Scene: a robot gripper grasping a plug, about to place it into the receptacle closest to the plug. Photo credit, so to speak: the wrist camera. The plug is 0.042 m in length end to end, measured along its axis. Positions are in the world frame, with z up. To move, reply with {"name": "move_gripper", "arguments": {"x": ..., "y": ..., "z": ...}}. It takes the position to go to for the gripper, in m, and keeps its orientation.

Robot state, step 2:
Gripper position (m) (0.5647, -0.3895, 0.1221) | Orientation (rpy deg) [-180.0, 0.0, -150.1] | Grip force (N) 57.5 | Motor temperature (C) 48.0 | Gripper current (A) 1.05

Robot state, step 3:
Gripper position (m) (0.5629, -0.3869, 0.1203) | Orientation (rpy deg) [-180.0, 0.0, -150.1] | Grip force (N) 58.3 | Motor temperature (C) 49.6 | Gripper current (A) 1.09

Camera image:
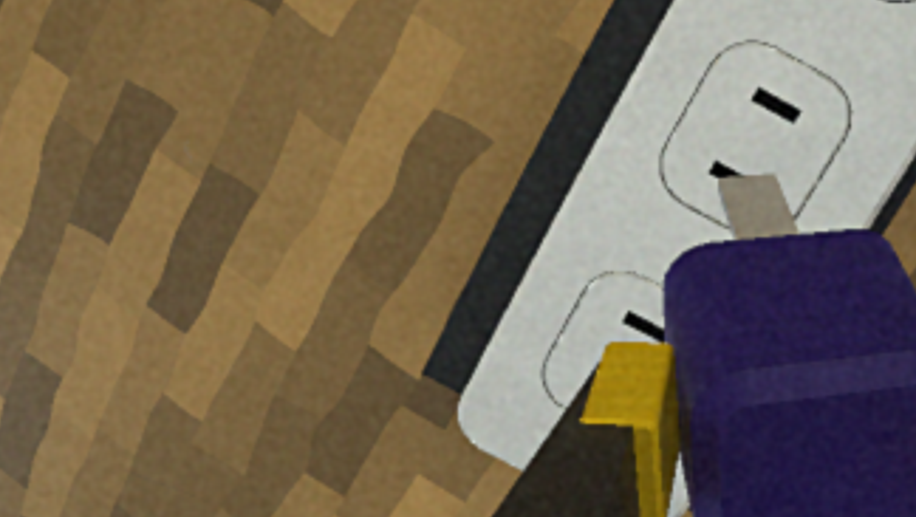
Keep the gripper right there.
{"name": "move_gripper", "arguments": {"x": 0.5629, "y": -0.3869, "z": 0.1203}}

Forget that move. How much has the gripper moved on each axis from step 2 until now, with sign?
(-0.0018, 0.0026, -0.0018)

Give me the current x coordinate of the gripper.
0.5629
